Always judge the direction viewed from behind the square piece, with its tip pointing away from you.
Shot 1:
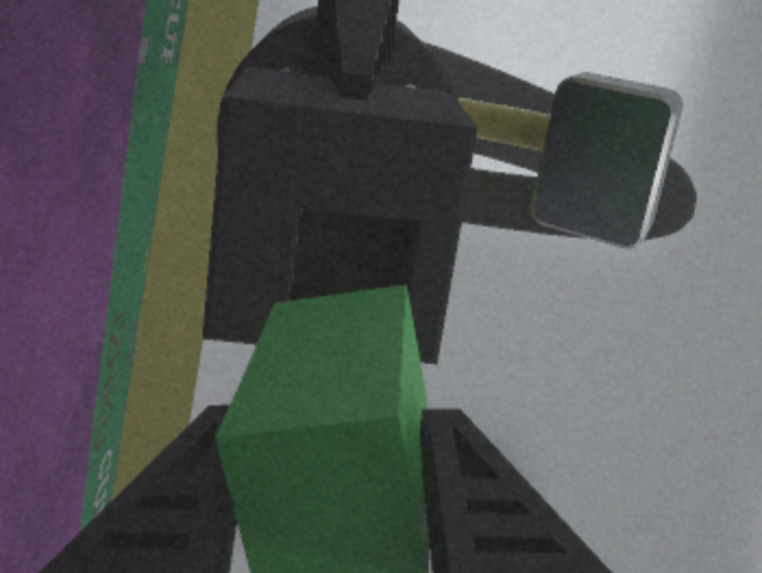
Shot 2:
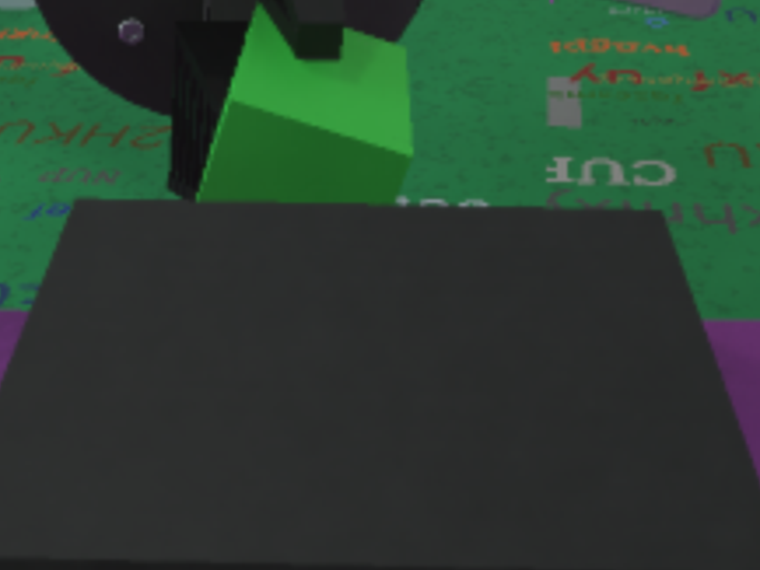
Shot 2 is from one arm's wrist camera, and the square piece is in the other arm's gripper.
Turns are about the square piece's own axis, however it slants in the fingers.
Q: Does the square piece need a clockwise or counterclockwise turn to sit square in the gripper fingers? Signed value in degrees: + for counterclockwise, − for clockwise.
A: -12
